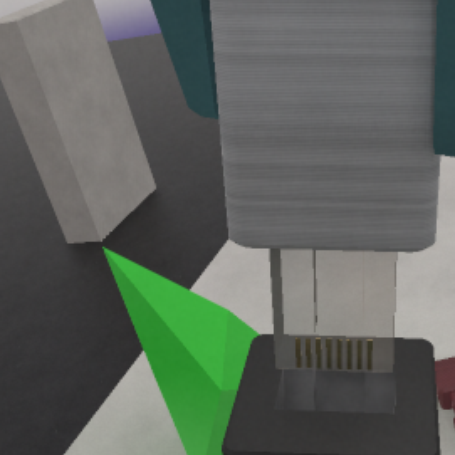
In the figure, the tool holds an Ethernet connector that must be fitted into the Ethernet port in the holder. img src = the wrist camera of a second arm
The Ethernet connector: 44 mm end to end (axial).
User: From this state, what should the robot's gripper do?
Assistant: It's lined up and straight, so push it straight in.

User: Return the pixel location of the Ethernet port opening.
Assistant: (336, 389)

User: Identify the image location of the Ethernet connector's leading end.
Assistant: (336, 352)

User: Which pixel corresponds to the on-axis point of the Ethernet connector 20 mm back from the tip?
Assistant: (334, 171)

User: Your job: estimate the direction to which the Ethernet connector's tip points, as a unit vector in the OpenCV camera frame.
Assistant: [0.00, 0.88, 0.48]

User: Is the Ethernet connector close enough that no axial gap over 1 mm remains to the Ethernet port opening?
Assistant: No

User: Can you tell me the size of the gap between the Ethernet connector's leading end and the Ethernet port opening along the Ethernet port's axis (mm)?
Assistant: 5

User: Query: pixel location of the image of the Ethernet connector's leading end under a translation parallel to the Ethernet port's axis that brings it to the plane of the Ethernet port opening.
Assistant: (336, 388)
